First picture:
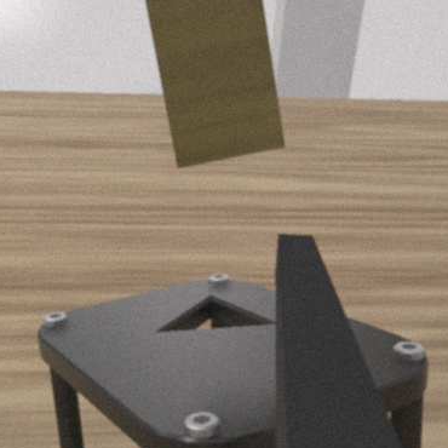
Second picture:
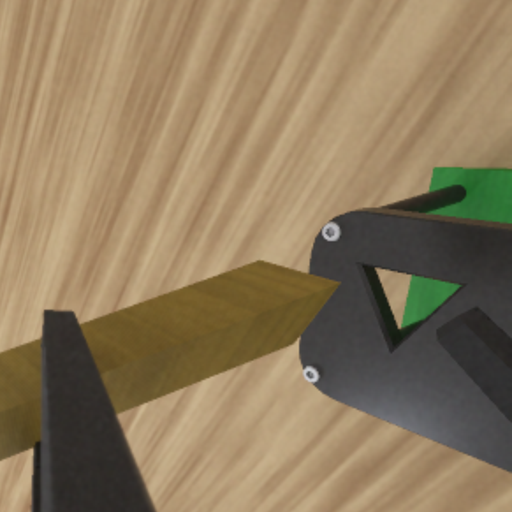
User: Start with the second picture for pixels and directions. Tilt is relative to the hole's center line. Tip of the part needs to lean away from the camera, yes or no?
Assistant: Yes

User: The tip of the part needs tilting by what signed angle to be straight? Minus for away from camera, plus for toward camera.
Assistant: -8°

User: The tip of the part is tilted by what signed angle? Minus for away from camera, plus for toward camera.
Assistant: +8°

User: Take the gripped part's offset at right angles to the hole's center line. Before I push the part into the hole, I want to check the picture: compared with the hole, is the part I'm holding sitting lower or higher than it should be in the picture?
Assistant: higher
